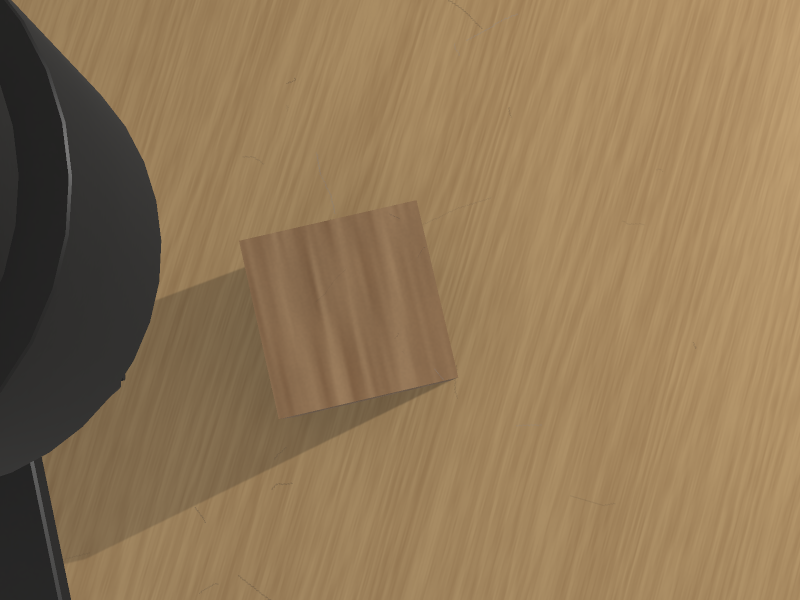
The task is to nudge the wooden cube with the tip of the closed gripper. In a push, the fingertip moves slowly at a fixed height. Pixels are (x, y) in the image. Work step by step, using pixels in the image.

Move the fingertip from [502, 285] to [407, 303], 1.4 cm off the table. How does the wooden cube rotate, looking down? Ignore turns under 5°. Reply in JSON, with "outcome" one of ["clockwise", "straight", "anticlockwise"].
Center of mass: [351, 315]
Looking along the push, its line passes 0.1 cm right of the center of mass.
That leaves almost no lever to turn it.
Answer: {"outcome": "straight"}
